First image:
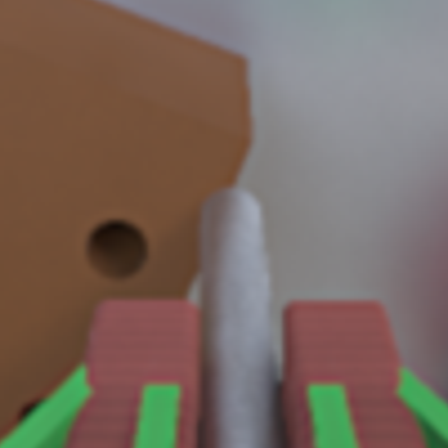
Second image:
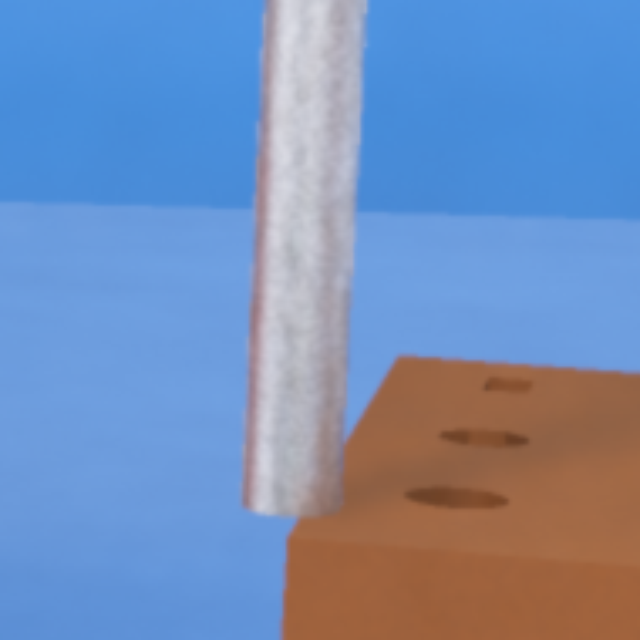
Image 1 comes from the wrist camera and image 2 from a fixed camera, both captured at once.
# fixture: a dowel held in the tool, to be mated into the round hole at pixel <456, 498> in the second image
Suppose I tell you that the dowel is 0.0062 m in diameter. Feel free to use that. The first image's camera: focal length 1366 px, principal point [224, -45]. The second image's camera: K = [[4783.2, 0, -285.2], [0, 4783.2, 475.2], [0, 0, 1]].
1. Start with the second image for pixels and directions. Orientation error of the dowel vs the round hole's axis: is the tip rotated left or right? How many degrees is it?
1° right
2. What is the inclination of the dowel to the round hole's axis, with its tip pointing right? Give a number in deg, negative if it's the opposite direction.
1
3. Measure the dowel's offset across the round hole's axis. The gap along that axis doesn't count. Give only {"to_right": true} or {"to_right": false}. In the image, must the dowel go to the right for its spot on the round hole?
{"to_right": true}
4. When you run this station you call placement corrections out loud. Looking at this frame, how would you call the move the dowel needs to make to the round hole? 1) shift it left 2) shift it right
2
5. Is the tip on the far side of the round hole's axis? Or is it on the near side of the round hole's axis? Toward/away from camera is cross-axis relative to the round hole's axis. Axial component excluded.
Near side
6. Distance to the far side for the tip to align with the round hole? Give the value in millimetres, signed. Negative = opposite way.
6.8
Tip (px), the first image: [230, 217]
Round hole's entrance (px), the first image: [116, 249]
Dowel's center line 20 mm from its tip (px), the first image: [234, 291]
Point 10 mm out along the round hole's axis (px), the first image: [108, 286]
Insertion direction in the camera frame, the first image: [0.00, -0.14, 0.99]
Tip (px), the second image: [290, 506]
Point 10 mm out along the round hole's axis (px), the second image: [467, 342]
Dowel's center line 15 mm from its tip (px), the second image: [302, 267]
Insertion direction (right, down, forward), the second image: [-0.03, 0.98, 0.20]
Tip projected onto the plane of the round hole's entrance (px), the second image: [290, 509]
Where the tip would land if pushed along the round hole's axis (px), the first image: [230, 216]
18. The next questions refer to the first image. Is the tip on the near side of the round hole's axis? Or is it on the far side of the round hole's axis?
Near side
